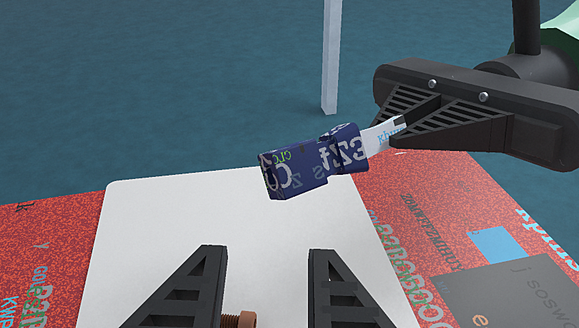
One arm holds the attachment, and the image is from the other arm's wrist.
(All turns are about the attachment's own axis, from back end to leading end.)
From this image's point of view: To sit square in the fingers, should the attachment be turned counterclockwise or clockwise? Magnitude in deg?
22 degrees clockwise

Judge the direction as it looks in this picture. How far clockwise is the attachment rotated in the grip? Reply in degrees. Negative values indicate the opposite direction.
-22

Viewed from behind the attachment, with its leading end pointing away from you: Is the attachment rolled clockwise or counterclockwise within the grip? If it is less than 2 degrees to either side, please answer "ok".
Clockwise

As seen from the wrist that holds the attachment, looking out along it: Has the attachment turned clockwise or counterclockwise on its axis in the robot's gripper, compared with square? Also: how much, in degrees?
22 degrees clockwise
